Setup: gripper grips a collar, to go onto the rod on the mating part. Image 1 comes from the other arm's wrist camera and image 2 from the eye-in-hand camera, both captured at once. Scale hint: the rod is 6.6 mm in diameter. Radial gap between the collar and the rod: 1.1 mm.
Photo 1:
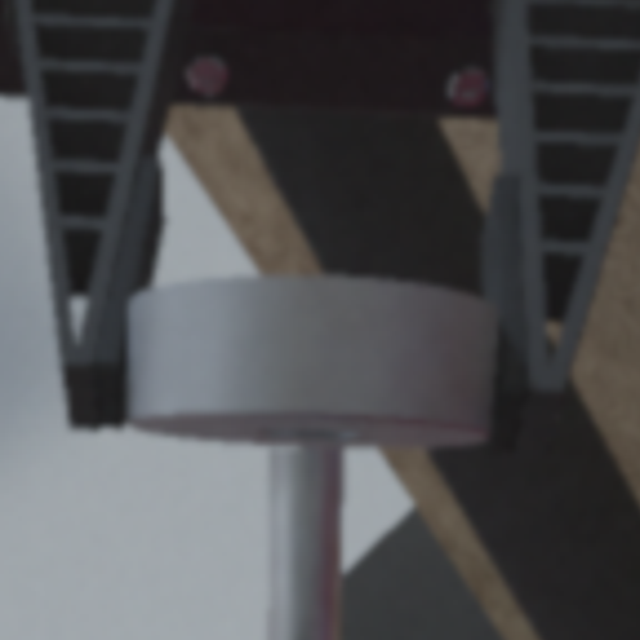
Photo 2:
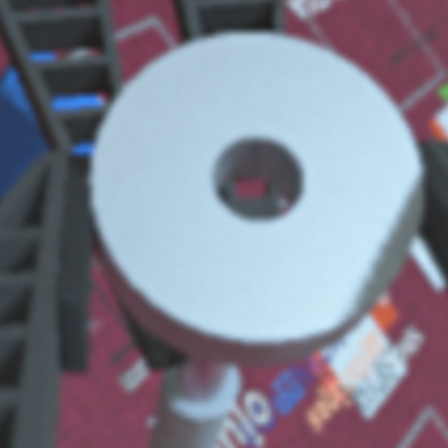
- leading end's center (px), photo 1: (307, 434)
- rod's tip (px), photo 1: (307, 448)
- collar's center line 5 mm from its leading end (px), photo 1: (310, 373)
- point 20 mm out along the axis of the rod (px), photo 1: (311, 199)
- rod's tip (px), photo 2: (246, 229)
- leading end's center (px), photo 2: (247, 216)
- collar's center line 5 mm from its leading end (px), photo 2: (253, 198)
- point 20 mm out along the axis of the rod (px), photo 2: (275, 134)
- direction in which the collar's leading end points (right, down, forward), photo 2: [-0.07, 0.39, 0.92]
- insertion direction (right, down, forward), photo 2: [-0.09, 0.45, 0.89]
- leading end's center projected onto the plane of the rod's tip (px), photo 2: (246, 221)
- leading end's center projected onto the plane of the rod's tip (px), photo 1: (306, 448)
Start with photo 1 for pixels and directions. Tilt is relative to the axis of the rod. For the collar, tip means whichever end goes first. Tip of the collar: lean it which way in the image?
Right
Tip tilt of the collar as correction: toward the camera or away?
As correction, the tip should be tilted 4° away from the camera.
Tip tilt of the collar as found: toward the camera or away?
As found, the tip is tilted 4° toward the camera.
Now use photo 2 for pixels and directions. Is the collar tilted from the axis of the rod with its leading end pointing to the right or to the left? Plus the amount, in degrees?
0 degrees
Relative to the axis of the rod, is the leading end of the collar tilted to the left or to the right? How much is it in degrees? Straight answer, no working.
0 degrees
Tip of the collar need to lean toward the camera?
Yes
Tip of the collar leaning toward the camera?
No
